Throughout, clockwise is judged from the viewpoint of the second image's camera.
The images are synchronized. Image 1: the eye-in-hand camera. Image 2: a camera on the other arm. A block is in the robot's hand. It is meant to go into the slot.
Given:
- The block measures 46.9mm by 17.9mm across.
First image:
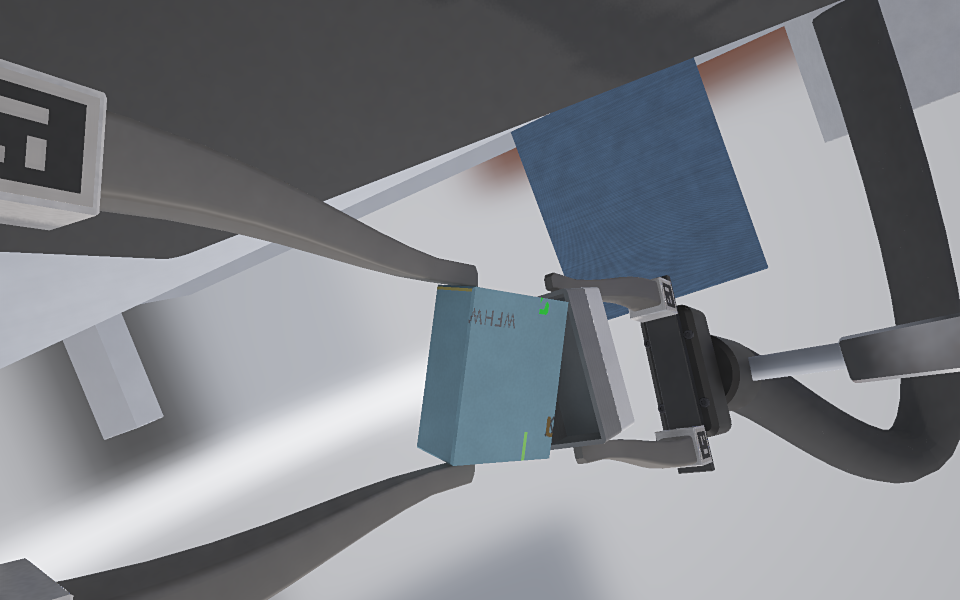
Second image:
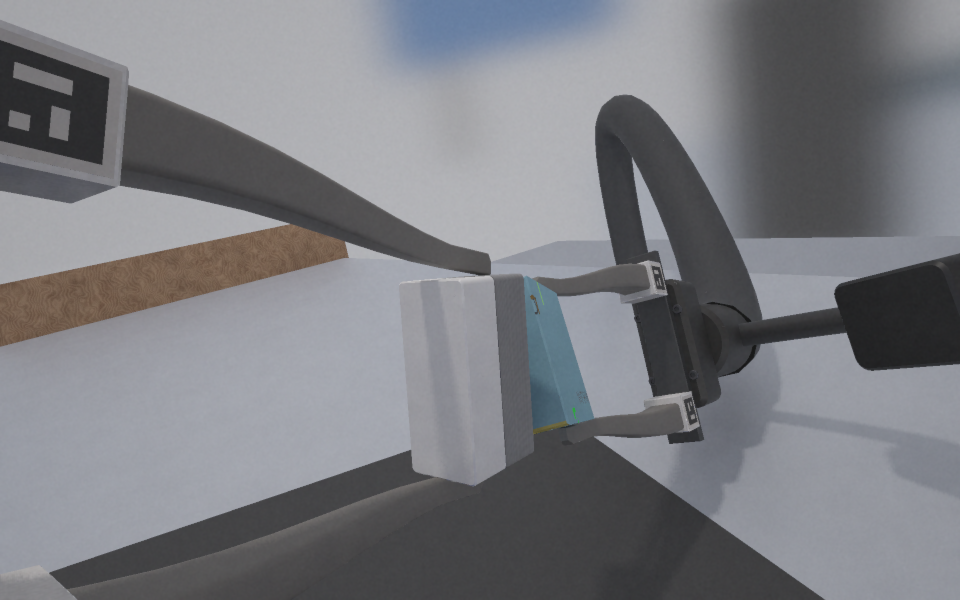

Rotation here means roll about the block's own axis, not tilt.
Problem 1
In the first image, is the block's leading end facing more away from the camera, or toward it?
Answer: away
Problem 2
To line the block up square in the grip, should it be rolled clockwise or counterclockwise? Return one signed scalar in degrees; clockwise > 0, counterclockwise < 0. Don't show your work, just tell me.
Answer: +6
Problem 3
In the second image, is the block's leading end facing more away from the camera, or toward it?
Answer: toward
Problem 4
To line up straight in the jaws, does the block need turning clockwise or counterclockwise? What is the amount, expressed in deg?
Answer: clockwise, 6 degrees
